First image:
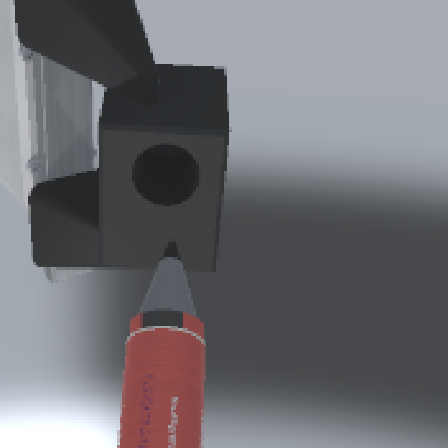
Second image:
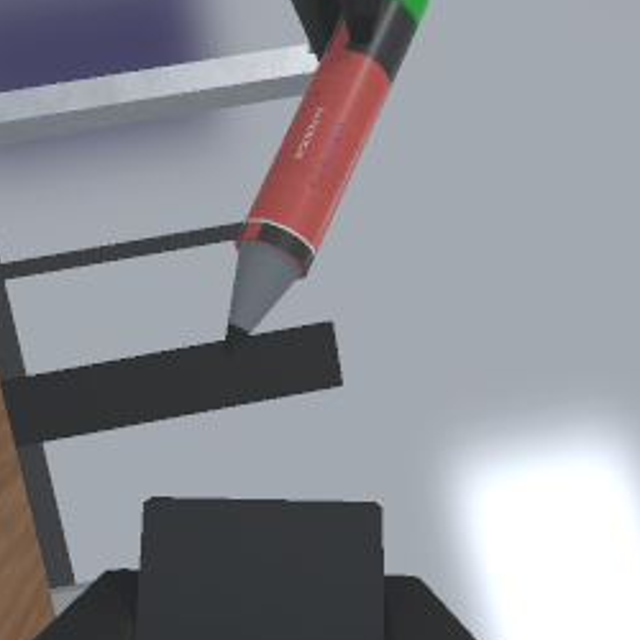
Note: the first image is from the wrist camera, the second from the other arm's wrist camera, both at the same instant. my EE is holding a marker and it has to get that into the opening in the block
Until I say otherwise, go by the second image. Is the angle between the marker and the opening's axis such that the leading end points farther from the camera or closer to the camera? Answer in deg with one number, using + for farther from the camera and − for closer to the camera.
2
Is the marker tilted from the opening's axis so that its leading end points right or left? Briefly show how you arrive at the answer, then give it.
Leading end at [227, 353]
50 mm back along its center line: [326, 139]
If it were straight, that would be at [236, 123]
The difference has a component of 89.8 px right
At about 4.83 px/mm, that's 89.8 / 4.83 = 18.6 mm
Its back end leans asin(18.6 / 50) = 22° that way, so its leading end points left
So: left
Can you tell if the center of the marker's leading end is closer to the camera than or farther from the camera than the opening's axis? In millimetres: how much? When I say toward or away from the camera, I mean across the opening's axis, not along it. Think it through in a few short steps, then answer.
The second image: leading end at [227, 353], opening at [221, 508]
The first image: leading end at [172, 243], opening at [166, 175]
Let g be the gap along the axis, d the offset away from the second image's camera, and s the offset to the right in the second image
s ≈ -0.1 mm
In the second image it looks 29.8 mm out along the axis: 0.99 g - 0.11 d = 29.8
In the first image it looks 2.1 mm across the axis (right is positive): 1.0 d + 0.08 s = 2.1
Solving: g = 30.3 mm, d = 2.1 mm
So: 2.1 mm farther
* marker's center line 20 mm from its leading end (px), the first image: [167, 324]
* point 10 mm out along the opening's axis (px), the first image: [164, 196]
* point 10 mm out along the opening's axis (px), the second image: [223, 454]
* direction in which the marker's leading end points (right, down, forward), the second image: [-0.39, 0.90, -0.20]
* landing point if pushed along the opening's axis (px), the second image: [221, 509]
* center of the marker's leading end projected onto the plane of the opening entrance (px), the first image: [174, 175]
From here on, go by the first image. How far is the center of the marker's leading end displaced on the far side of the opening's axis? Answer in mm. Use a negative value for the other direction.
-0.3
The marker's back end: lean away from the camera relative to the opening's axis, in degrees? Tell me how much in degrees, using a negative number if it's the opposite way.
22
